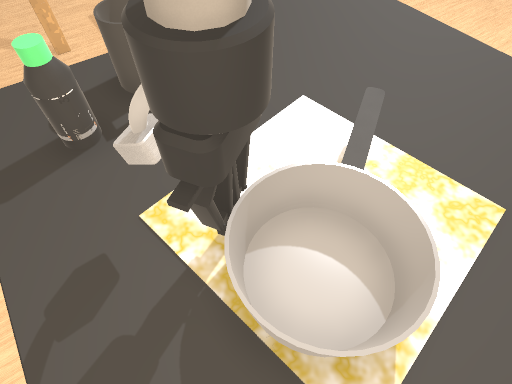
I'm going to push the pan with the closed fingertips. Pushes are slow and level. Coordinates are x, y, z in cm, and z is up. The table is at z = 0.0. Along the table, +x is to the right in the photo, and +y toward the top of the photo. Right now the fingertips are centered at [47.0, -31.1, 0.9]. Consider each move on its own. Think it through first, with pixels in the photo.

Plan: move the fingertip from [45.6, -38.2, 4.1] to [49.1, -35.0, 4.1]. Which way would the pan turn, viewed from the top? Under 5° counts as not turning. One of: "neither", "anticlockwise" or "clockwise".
Center of mass: [323, 254]
Path: [204, 287] to [248, 251]
Looking along the push, its line passes 4.2 cm left of the center of mass.
Pushing on the left turns it clockwise.
Answer: clockwise

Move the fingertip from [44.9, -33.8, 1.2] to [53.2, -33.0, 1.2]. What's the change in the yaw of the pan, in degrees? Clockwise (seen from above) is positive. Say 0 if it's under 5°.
Center of mass: [323, 254]
Path: [204, 252] to [291, 245]
Looking along the push, its line passes 1.7 cm left of the center of mass.
Pushing on the left turns it clockwise.
Answer: 13
